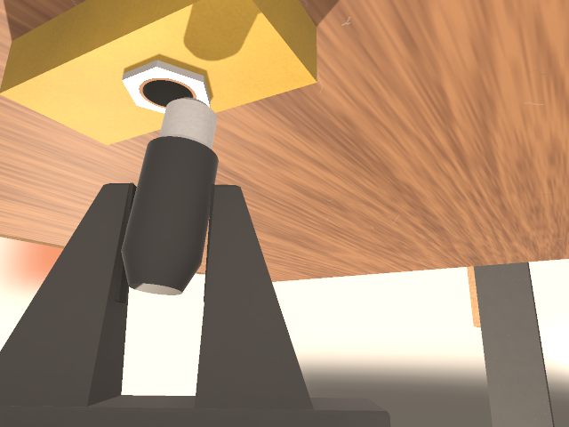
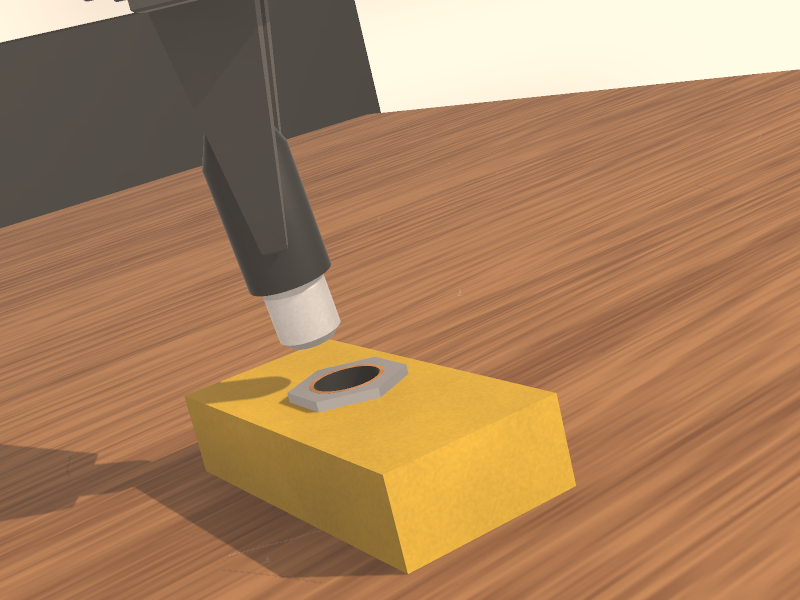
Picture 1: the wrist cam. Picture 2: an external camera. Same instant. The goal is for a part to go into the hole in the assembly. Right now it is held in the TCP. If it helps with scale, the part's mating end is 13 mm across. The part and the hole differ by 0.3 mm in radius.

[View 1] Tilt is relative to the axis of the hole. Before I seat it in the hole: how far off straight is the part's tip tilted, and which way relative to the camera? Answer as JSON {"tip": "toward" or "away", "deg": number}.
{"tip": "away", "deg": 4}

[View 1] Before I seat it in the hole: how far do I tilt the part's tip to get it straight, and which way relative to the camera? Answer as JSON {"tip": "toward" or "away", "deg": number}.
{"tip": "toward", "deg": 4}

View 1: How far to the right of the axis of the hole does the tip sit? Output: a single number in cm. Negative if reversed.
0.7

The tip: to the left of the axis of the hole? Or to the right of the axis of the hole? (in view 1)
right

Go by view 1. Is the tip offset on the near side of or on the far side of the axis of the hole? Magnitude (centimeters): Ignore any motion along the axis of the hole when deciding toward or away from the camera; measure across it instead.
0.7 cm to the near side

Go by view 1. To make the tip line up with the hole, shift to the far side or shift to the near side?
far side

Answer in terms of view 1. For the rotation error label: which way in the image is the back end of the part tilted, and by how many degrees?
Left, 6°

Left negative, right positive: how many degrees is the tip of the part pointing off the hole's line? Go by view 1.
6°

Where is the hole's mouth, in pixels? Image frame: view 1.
(168, 94)

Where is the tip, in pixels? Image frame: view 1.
(192, 108)

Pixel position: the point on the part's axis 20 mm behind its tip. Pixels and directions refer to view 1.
(178, 177)

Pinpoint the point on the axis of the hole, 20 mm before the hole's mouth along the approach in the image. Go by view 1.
(161, 161)

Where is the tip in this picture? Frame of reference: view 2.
(313, 339)

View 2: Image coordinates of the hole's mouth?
(346, 378)

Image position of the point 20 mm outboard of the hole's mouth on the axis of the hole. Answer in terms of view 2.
(322, 283)

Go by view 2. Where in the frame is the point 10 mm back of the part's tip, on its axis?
(296, 295)

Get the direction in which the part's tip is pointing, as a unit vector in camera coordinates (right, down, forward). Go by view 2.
[0.31, 0.90, 0.31]

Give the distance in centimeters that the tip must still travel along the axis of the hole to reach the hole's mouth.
0.7 cm

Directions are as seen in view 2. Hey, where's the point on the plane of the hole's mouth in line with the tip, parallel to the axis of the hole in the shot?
(321, 372)

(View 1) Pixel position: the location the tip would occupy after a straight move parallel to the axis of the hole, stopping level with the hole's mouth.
(195, 84)

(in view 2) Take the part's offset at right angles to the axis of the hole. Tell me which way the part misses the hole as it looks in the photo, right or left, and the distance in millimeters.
Left, 5 millimeters

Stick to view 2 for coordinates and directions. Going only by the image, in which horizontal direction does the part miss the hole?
Leftward

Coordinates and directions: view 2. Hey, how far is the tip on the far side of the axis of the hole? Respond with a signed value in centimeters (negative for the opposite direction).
0.9
